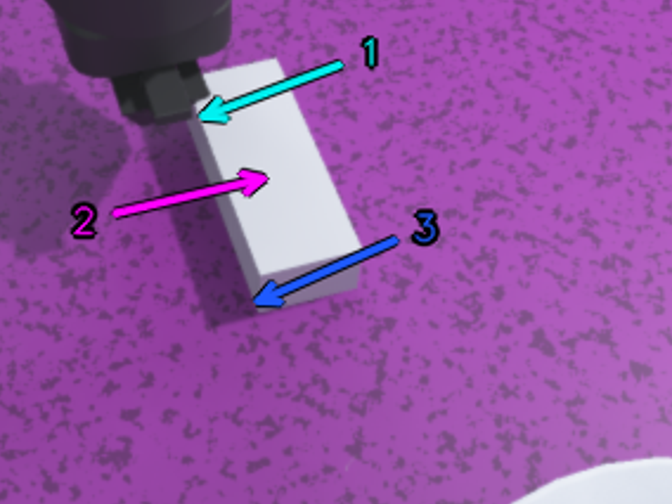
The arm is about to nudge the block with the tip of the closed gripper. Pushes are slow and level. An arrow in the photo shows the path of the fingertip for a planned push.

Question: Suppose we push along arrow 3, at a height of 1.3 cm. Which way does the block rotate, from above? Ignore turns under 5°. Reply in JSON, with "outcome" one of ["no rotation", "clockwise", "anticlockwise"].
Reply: {"outcome": "clockwise"}
